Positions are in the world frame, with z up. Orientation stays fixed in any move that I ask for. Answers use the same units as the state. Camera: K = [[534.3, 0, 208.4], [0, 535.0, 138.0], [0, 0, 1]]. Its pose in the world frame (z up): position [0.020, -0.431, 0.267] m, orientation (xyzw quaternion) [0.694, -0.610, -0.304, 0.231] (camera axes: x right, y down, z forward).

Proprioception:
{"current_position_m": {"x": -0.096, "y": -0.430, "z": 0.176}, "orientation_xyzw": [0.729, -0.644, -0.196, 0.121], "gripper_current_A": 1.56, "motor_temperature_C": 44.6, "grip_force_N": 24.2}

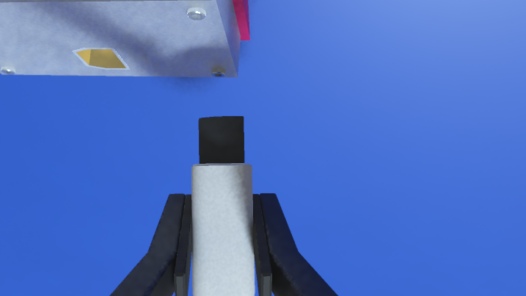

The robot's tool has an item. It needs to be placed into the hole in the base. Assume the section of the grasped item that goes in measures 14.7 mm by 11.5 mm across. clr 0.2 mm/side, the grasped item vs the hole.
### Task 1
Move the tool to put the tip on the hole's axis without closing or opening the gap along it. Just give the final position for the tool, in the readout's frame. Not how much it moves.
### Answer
{"x": -0.112, "y": -0.392, "z": 0.170}
